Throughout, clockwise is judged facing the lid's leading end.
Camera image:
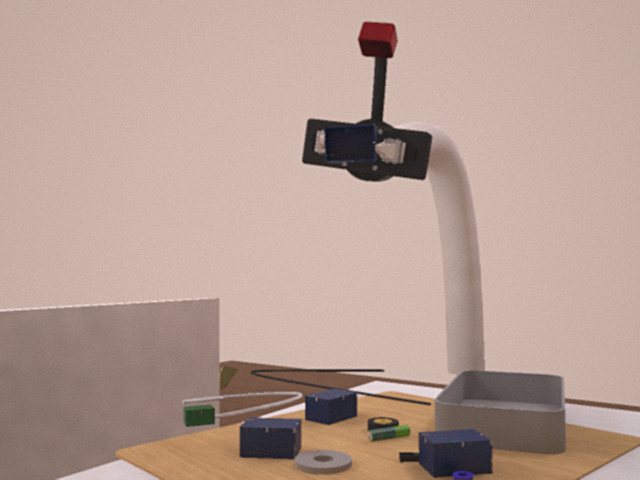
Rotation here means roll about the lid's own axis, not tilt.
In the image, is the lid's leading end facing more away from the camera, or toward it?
toward
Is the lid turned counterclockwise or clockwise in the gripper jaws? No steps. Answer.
counterclockwise
